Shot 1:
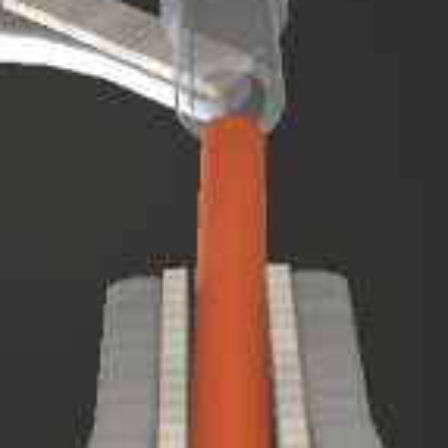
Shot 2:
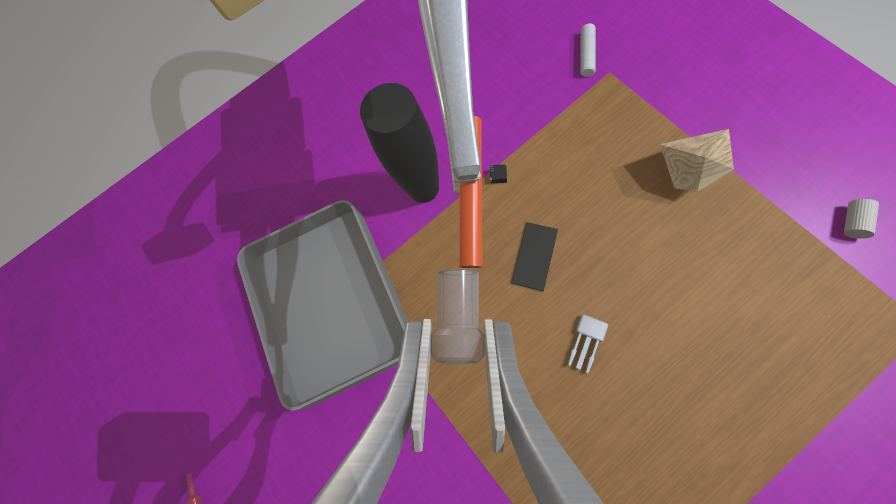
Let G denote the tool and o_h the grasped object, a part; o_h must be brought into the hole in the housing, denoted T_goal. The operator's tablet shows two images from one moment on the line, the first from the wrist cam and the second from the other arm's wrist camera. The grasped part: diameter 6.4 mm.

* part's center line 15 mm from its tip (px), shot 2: (470, 214)
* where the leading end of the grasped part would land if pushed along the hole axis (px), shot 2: (470, 272)
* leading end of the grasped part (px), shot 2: (470, 266)
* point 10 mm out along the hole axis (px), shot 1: (232, 164)
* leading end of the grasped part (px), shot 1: (233, 140)
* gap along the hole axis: 1.7 mm
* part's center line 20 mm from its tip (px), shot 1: (231, 280)
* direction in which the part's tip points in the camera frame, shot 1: [0.03, -0.58, 0.81]
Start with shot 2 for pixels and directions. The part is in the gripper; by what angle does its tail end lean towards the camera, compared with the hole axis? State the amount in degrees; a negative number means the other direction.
2
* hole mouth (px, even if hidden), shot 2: (457, 272)
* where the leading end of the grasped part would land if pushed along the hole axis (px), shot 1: (232, 130)
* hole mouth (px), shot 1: (229, 101)
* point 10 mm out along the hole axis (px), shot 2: (457, 237)
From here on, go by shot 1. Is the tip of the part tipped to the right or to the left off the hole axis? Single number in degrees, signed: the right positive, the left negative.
2
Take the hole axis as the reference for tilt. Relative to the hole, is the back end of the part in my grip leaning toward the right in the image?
No
